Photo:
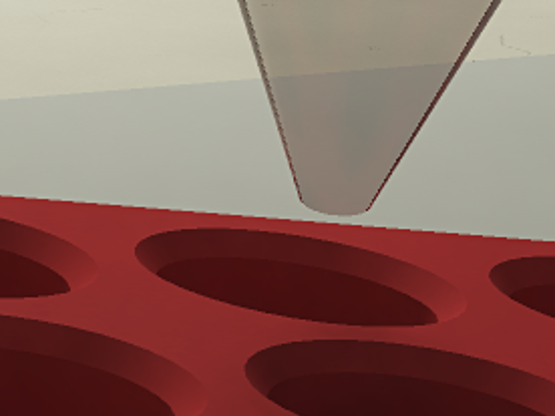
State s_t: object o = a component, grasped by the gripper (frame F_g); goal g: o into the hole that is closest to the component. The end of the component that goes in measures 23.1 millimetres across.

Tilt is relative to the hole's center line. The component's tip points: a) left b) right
b
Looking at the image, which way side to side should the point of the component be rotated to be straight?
Left
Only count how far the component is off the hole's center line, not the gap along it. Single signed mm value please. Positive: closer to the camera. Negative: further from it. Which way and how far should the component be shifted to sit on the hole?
-8
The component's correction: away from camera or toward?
Away from the camera.
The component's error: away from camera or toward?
Toward the camera.
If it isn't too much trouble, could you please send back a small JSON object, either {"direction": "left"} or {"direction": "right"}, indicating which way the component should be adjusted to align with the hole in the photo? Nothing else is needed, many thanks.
{"direction": "left"}
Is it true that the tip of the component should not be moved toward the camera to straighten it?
No
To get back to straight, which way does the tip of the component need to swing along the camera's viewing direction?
Toward the camera
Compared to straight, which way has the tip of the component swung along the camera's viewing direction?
Away from the camera
